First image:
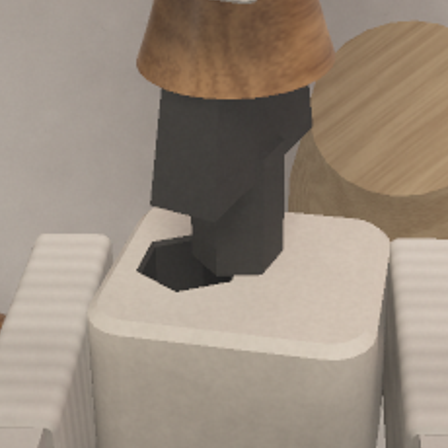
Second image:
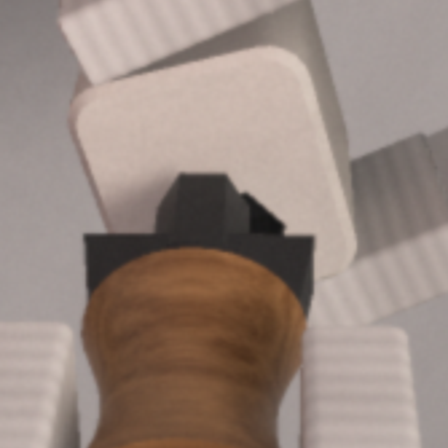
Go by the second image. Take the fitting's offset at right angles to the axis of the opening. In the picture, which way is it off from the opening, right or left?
left
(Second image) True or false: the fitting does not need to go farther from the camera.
False
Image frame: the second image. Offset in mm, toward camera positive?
4.4 mm
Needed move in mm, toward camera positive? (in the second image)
-4.4 mm
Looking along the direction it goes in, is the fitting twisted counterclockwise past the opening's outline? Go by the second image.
No.
